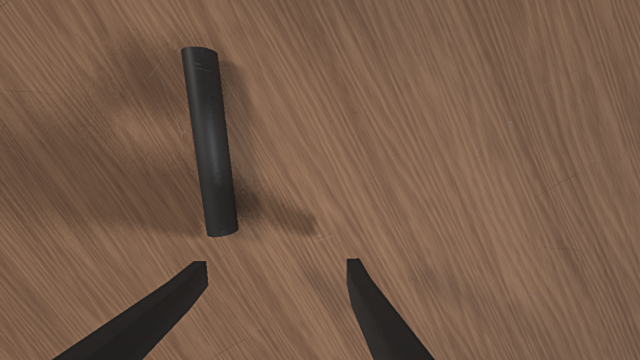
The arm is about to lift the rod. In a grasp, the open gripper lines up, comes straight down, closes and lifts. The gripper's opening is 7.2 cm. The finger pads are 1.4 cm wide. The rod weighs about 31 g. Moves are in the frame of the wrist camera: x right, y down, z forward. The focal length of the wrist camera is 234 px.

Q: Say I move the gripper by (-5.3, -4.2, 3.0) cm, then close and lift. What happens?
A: It's held firmly, and lifts cleanly.

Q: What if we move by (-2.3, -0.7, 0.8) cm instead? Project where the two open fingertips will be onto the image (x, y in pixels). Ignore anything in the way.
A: (173, 254) and (303, 252)

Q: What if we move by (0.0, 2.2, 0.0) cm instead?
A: (207, 316) and (346, 313)

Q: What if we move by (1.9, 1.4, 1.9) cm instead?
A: (253, 283) and (373, 281)

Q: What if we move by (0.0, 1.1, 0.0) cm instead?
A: (207, 294) and (346, 292)

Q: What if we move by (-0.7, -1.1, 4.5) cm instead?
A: (228, 232) and (329, 231)

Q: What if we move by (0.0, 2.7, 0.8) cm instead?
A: (214, 317) and (344, 314)
